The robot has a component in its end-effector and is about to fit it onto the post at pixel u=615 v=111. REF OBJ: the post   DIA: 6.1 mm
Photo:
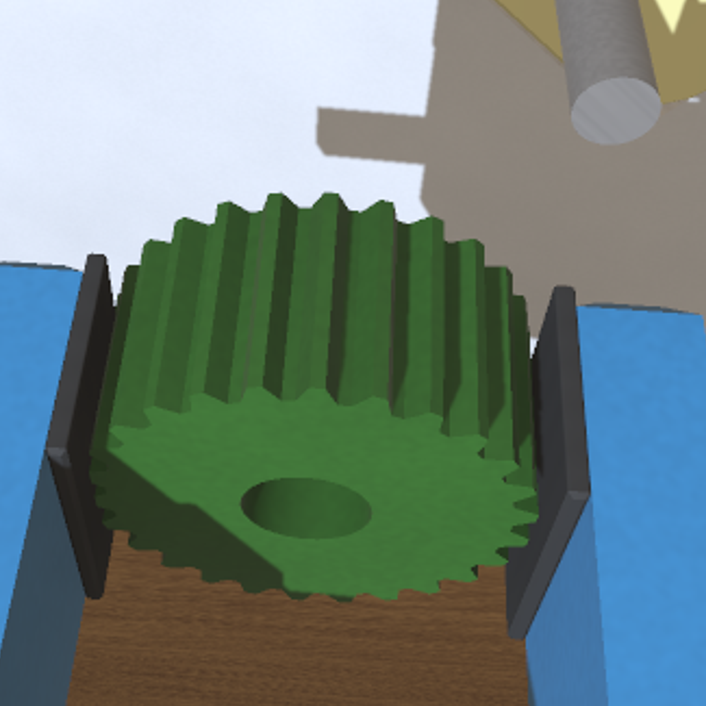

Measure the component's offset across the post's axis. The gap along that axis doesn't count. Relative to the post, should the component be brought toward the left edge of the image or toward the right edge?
It should be brought toward the right edge.

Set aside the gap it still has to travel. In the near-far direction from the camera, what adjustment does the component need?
Move it nearer the camera.

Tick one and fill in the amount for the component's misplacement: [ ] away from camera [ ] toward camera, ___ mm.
Away from camera, 4.6 mm

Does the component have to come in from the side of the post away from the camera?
Yes

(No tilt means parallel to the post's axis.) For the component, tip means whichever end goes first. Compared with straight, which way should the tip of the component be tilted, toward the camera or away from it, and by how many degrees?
Away from the camera, 5°

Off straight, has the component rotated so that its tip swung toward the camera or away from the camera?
Toward the camera

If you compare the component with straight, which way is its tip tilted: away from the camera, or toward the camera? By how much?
Toward the camera, 5 degrees

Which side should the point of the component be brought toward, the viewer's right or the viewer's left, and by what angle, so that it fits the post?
The viewer's left, 2°
